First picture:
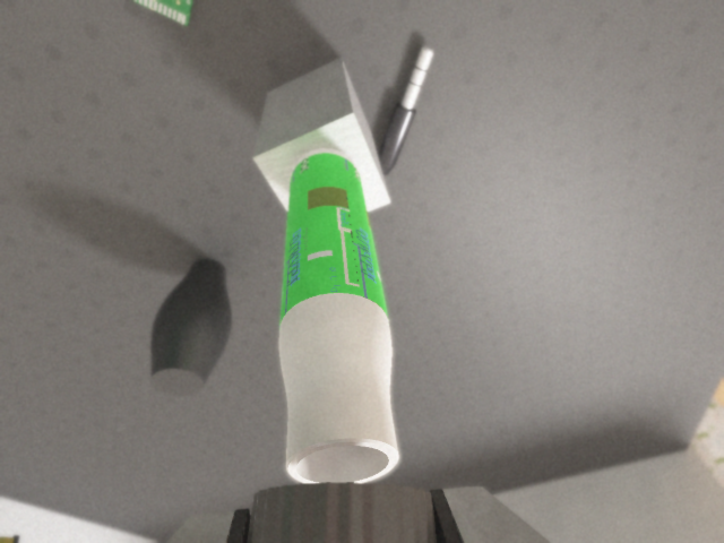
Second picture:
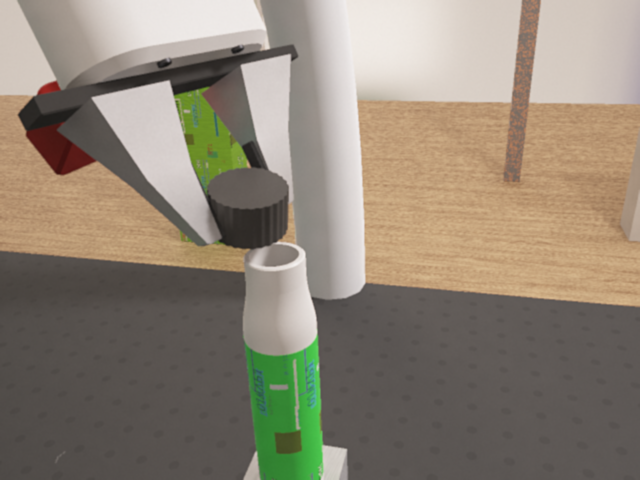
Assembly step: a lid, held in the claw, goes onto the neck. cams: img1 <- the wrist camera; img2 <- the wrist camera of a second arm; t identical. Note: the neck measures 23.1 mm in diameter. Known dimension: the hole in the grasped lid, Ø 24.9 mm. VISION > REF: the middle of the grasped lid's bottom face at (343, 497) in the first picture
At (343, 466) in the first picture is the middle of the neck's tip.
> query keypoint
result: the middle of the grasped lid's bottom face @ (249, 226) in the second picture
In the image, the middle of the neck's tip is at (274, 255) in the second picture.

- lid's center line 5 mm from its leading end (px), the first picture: (342, 533)
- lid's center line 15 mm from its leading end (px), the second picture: (248, 192)
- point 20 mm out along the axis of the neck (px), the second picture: (270, 205)
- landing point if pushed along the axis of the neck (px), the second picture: (251, 248)
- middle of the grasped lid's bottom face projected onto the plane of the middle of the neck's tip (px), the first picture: (340, 442)

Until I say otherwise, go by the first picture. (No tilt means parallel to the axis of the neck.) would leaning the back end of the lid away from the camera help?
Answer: no

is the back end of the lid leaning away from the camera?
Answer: yes

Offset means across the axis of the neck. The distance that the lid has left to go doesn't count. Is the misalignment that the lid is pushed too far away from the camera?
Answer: No

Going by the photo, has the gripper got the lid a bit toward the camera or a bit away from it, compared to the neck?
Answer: A bit toward the camera, 11.2 mm.

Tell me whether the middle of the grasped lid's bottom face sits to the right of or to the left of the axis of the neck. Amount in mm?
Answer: left, 0.3 mm

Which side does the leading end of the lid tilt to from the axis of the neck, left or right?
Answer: right

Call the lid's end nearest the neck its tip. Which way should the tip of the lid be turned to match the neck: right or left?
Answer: Left

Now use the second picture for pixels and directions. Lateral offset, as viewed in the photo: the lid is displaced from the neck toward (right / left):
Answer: Left
